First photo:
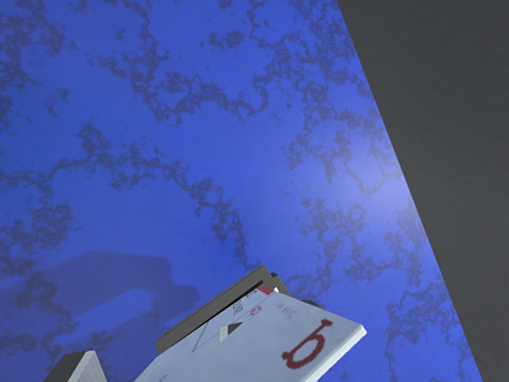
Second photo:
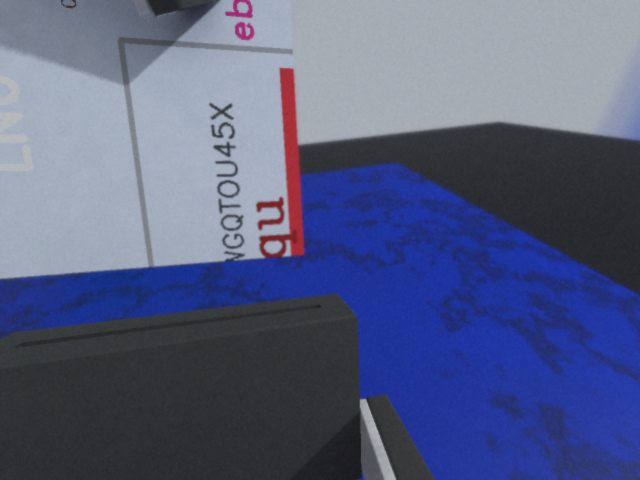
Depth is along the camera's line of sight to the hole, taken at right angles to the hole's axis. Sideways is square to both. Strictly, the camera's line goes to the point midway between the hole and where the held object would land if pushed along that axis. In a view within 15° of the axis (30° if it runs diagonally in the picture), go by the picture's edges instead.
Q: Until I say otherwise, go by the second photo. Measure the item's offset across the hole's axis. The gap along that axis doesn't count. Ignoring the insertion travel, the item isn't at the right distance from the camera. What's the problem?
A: It's too far from the camera.
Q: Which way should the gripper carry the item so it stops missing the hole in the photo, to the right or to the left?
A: It should carry it to the right.
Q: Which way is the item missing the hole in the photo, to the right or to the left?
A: It's missing it to the left.
